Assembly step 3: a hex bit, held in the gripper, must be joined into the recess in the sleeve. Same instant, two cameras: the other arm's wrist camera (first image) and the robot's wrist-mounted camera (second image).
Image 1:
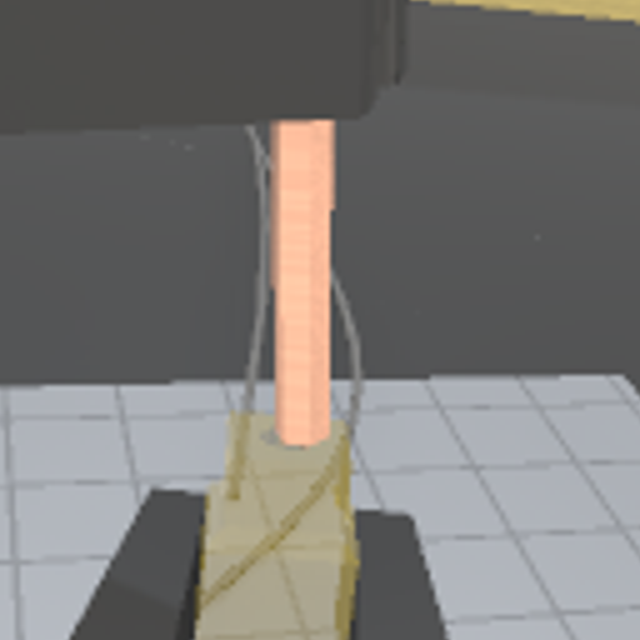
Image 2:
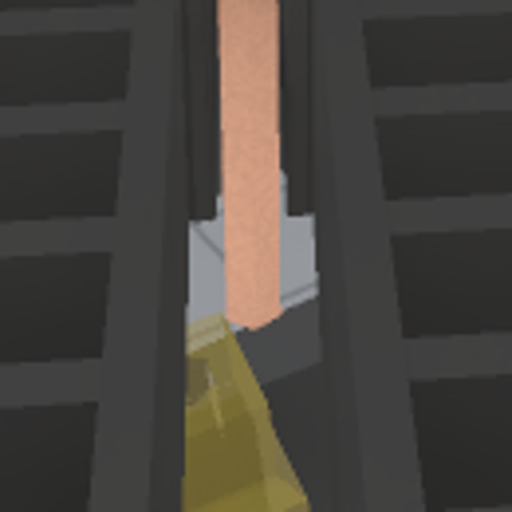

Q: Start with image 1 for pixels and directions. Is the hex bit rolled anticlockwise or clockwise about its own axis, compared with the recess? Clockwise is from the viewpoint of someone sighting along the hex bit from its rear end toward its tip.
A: Clockwise

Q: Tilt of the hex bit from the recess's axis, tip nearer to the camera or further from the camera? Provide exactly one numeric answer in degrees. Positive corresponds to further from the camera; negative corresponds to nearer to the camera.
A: 5

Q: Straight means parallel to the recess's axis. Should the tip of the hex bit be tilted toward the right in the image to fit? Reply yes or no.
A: no

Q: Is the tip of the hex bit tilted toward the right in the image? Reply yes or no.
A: yes

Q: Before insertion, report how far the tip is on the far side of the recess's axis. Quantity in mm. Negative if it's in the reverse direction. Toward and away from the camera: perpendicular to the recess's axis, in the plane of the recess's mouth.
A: -6.4

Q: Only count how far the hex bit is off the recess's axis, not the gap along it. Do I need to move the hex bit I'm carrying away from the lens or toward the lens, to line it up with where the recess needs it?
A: I need to move it away from the lens.

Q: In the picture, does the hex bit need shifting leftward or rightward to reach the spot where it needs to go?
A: It needs shifting leftward.

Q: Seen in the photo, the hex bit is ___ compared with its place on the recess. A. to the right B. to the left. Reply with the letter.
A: A

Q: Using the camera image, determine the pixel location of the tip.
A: (301, 435)

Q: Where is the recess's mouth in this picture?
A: (288, 437)

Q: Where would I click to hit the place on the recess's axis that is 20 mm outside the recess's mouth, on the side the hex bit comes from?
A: (311, 218)

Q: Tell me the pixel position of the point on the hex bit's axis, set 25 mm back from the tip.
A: (301, 143)

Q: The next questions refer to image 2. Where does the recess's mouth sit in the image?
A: (180, 380)

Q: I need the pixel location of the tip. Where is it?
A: (253, 309)

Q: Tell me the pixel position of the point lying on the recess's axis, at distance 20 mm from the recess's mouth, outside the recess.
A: (141, 157)

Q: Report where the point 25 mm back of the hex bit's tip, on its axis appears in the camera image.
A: (248, 36)

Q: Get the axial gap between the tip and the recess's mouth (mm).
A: 3.2 mm

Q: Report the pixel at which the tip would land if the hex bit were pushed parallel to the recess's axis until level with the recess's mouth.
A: (258, 342)

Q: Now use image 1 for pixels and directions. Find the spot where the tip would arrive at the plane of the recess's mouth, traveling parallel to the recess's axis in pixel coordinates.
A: (298, 469)
